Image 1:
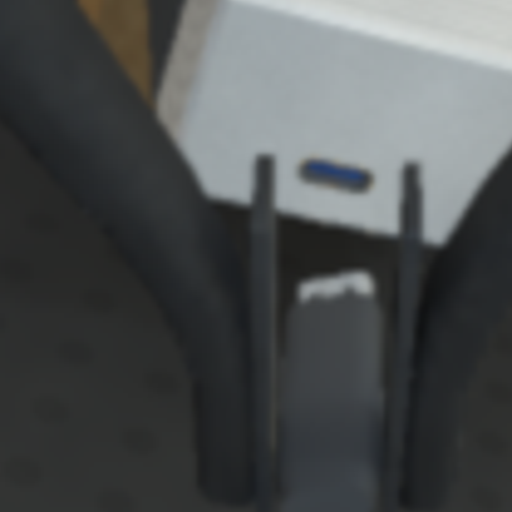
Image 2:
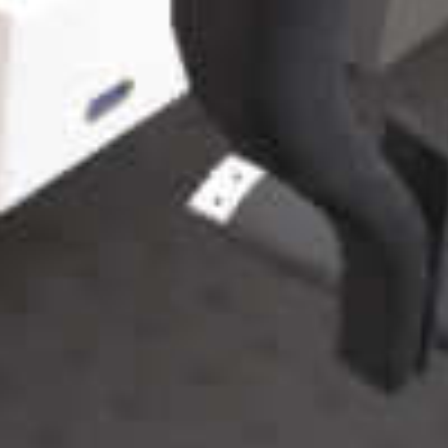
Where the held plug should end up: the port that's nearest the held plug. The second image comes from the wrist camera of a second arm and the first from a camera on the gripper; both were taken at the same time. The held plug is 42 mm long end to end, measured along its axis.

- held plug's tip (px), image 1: (334, 287)
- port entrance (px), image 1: (336, 175)
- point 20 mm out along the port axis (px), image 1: (356, 286)
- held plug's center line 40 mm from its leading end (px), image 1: (327, 495)
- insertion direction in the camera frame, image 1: [-0.17, -0.72, 0.68]
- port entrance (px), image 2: (109, 100)
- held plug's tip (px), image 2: (212, 184)
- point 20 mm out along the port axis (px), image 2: (245, 169)
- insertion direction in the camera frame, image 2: [-0.75, -0.40, 0.52]
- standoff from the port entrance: 16.4 mm
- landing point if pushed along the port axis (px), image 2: (101, 127)
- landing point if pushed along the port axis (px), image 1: (319, 197)
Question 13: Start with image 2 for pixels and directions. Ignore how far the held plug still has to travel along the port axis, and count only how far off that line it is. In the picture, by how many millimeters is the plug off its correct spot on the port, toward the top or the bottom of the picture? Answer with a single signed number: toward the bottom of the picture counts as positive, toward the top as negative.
+3.3 mm
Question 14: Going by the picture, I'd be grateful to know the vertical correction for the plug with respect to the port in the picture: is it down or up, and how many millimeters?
Up, 3.3 mm
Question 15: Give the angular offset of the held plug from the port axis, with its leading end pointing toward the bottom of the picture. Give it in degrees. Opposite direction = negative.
1
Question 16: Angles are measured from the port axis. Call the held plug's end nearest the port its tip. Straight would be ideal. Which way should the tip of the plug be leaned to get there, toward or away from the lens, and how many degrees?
Toward the lens, 14°
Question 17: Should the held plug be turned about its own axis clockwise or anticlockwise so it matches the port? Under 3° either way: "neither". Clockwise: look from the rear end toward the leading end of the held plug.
clockwise
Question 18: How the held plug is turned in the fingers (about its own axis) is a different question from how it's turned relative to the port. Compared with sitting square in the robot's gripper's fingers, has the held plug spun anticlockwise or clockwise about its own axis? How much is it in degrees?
anticlockwise, 15°
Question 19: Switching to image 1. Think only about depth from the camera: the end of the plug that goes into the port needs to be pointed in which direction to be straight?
Toward the camera
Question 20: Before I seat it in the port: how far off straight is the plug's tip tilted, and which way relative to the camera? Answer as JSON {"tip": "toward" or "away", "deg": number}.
{"tip": "away", "deg": 13}
